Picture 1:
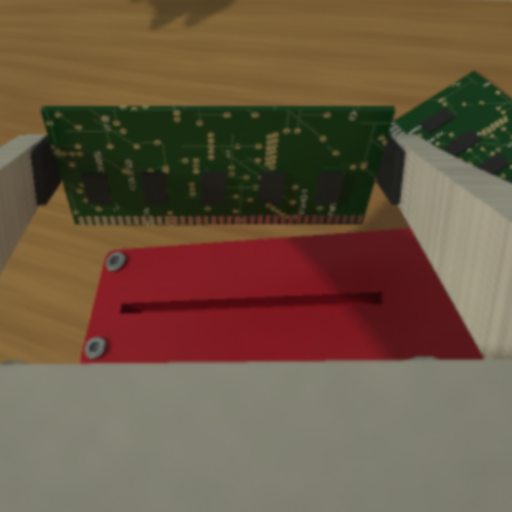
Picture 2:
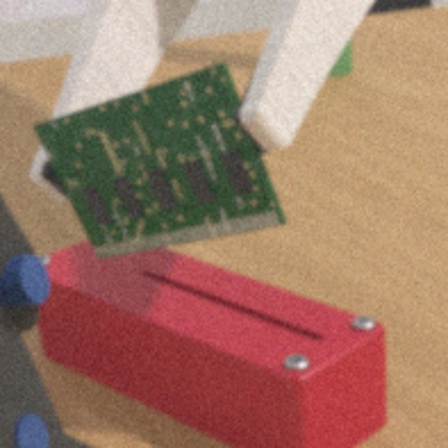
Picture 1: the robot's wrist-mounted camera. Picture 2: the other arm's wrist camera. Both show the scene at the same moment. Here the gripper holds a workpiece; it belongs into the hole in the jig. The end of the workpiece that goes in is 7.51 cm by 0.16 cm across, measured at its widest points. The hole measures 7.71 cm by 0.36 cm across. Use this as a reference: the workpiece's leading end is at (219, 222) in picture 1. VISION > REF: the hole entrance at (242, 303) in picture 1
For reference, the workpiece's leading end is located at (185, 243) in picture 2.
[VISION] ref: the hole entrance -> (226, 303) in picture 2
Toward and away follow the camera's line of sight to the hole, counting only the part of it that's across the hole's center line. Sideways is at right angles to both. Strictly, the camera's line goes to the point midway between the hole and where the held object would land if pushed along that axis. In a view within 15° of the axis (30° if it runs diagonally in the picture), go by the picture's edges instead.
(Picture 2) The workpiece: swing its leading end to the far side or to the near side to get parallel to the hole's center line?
Far side

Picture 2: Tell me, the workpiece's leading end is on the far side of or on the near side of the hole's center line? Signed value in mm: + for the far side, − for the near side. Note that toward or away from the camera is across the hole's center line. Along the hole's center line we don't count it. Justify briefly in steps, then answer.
Picture 2: leading end at (185, 243), hole at (226, 303)
Picture 1: leading end at (219, 222), hole at (242, 303)
Let g be the gap along the axis, d the offset away from picture 2's camera, and s the offset to the right in picture 2
s ≈ -9.1 mm
In picture 2 it looks 17.5 mm out along the axis: 0.9 g + 0.43 d + 0.01 s = 17.5
In picture 1 it looks 20.6 mm out along the axis: 0.52 g - 0.83 d - 0.2 s = 20.6
Solving: g = 23.4 mm, d = -8.0 mm
=> -8.0

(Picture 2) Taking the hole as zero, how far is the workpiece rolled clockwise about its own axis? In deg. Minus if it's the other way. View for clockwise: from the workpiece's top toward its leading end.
-8

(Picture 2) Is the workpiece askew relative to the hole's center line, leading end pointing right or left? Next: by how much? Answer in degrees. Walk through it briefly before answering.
Leading end at (185, 243)
30 mm back along its center line: (138, 136)
If it were straight, that would be at (169, 133)
The difference has a component of 31.9 px left
At about 3.91 px/mm, that's 31.9 / 3.91 = 8.2 mm
Its top leans asin(8.2 / 30) = 16° that way, so its leading end points right
=> 16° right
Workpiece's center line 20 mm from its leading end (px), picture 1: (219, 172)
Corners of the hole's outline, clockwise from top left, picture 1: (121, 303), (382, 291), (382, 304), (119, 314)
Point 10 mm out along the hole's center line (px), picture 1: (231, 287)
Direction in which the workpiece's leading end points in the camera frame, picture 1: [-0.02, 0.61, 0.79]
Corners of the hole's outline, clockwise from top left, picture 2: (137, 273), (146, 270), (326, 336), (318, 341)
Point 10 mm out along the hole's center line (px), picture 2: (222, 272)
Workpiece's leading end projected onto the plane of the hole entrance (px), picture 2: (196, 318)
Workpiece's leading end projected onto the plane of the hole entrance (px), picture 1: (245, 265)
